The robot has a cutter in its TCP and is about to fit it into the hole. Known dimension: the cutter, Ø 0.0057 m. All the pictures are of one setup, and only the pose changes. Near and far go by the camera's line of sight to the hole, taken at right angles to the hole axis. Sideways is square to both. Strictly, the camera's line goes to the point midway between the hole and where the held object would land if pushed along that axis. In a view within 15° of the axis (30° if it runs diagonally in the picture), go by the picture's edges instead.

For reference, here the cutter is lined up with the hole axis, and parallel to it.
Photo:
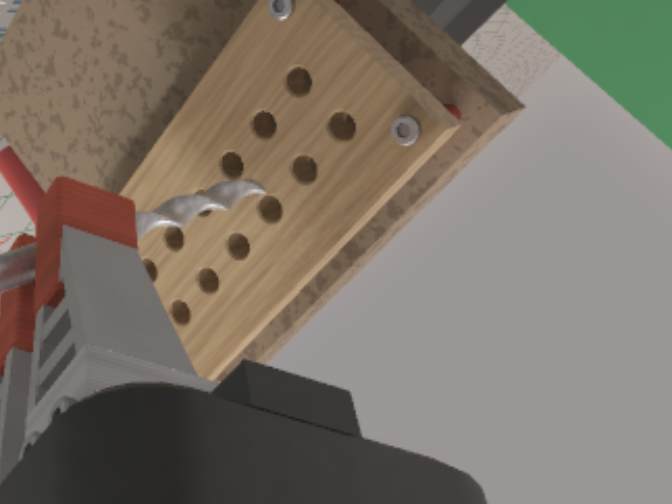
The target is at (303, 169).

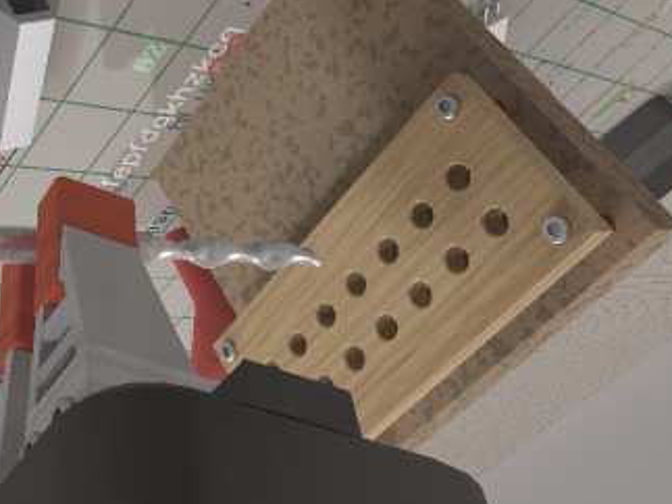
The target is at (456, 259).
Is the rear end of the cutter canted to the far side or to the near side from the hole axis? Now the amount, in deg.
Far side, 6°
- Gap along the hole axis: 6.03 cm

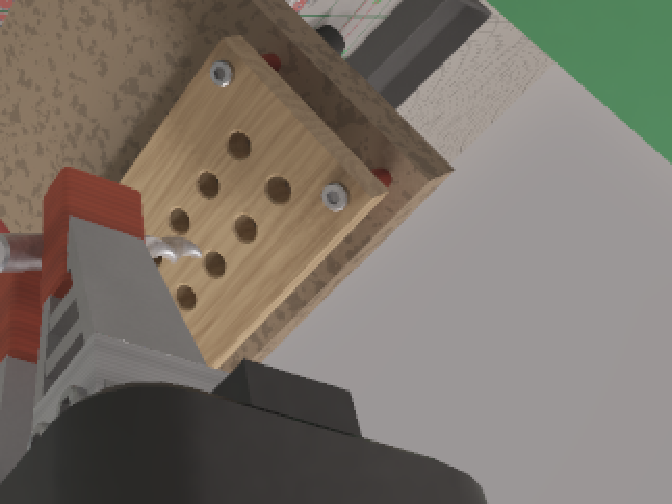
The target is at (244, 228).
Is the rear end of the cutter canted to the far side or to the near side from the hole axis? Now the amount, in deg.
Near side, 21°
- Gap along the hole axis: 2.01 cm

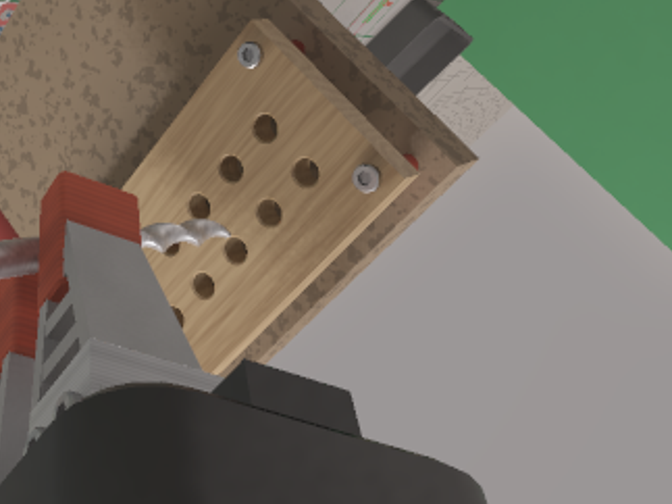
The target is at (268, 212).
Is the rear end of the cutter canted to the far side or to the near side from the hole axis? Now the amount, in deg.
Near side, 9°
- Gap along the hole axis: 2.02 cm

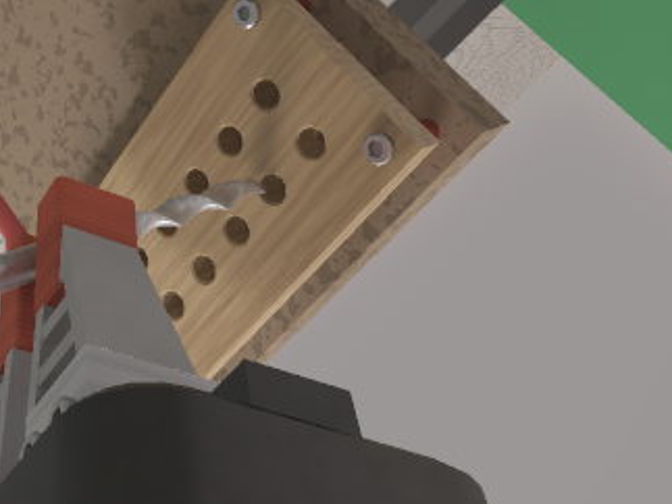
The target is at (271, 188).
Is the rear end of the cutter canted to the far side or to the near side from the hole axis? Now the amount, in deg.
0°
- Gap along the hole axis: 0.12 cm

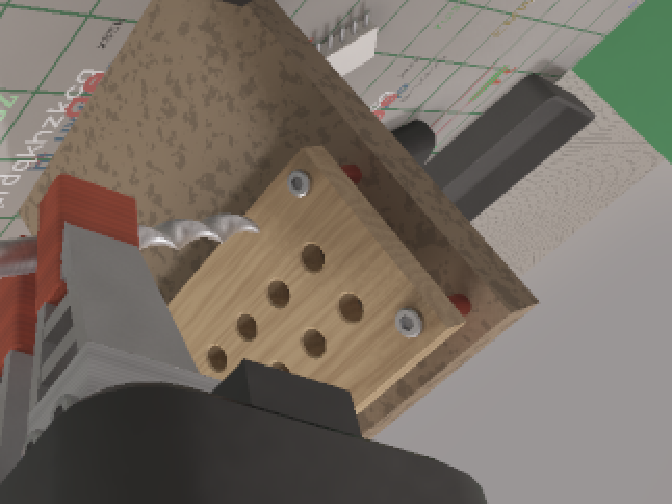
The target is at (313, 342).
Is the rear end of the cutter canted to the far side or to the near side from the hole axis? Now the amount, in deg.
Near side, 7°
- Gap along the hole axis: 2.24 cm

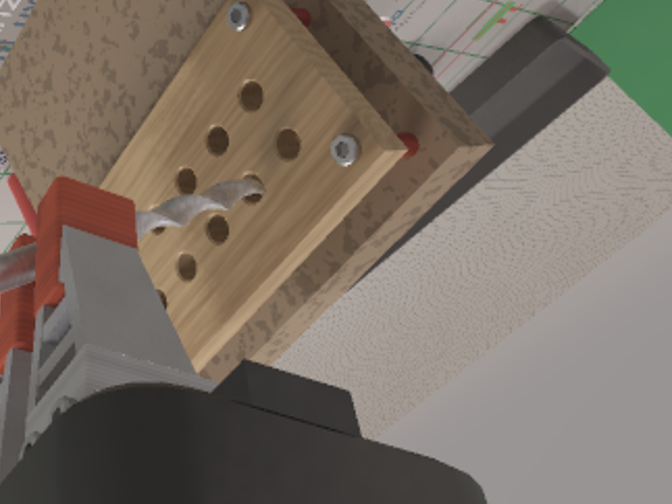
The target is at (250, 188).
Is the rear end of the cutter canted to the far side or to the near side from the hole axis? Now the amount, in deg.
Near side, 6°
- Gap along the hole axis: 0.22 cm

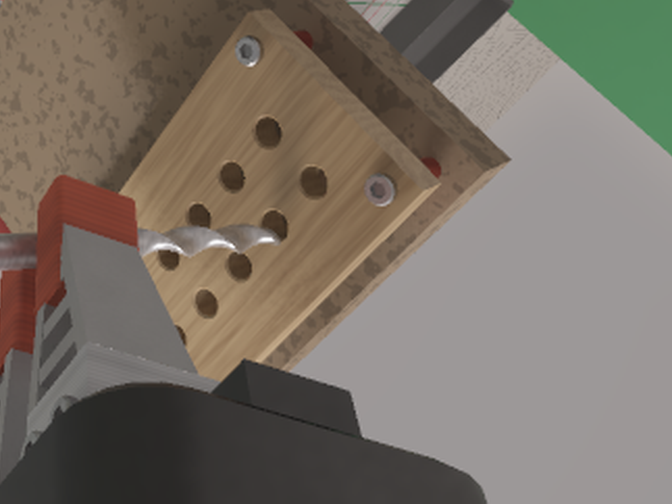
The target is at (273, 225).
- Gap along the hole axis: 0.25 cm
